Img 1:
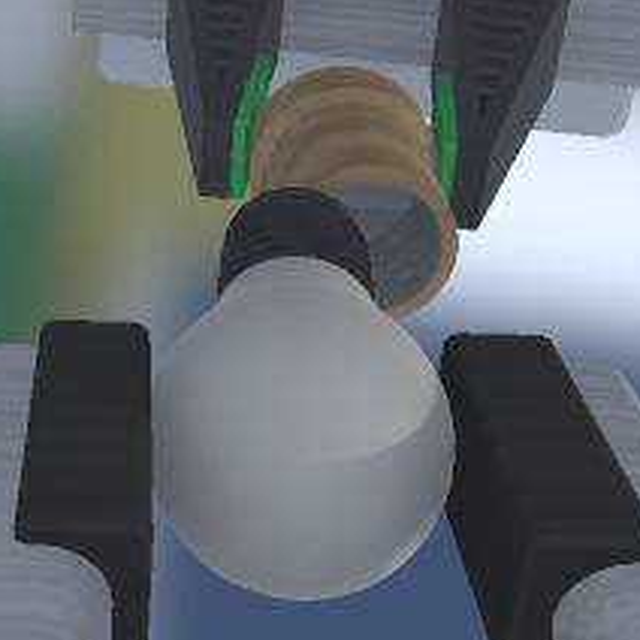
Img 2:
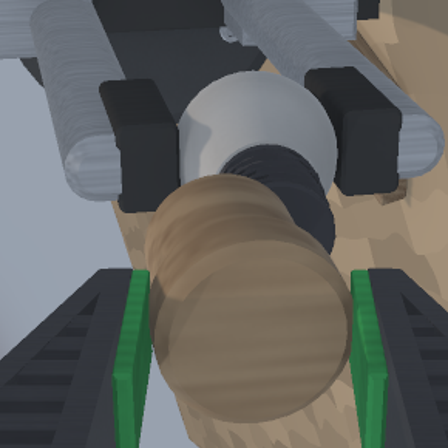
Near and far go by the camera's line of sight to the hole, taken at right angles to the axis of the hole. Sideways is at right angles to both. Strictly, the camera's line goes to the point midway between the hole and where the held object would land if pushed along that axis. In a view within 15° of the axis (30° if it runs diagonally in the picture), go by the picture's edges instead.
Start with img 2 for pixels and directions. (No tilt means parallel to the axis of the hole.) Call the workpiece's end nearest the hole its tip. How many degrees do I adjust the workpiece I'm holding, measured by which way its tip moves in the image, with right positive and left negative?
5°

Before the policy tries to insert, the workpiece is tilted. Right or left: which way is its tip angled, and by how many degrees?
Left, 5 degrees

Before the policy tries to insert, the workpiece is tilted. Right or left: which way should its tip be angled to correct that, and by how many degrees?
Right, 5 degrees

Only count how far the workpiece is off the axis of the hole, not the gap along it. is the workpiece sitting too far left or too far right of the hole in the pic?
too far right
